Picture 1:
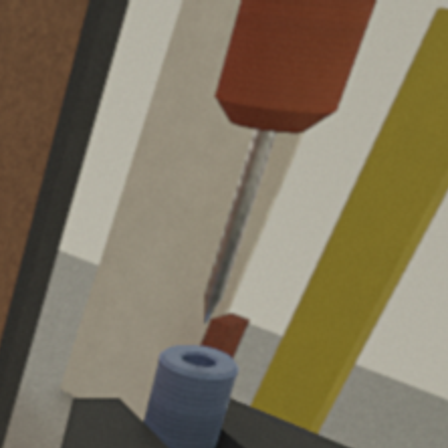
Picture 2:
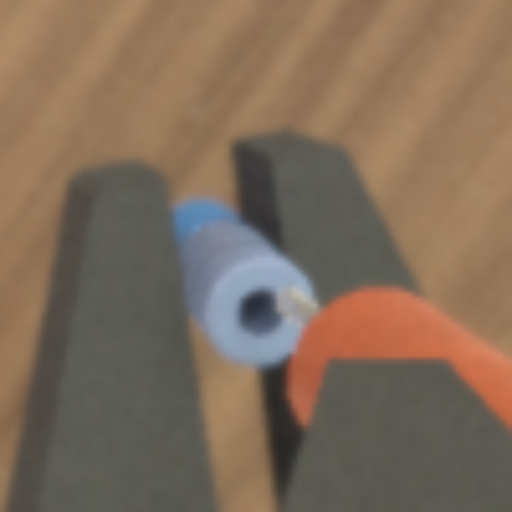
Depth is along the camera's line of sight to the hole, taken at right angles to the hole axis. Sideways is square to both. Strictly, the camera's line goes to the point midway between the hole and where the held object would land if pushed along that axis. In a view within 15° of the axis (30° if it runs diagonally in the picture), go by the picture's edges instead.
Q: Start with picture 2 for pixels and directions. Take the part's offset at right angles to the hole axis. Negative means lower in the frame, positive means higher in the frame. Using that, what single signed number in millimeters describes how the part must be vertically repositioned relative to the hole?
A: -2.5 mm
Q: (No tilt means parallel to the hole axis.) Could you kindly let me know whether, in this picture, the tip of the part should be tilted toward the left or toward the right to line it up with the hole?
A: The tip should be tilted toward the right.
